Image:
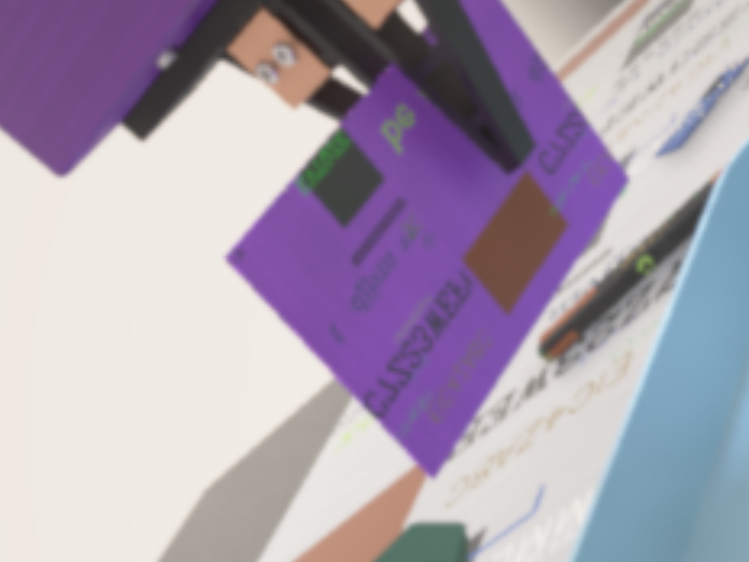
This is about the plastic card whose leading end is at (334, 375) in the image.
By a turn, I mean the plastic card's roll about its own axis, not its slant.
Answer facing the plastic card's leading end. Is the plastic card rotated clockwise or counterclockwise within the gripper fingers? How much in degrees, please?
13° clockwise

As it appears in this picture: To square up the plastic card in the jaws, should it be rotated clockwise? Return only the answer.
No

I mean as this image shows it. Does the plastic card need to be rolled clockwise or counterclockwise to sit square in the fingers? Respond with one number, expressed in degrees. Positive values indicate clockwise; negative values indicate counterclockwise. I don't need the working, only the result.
-13
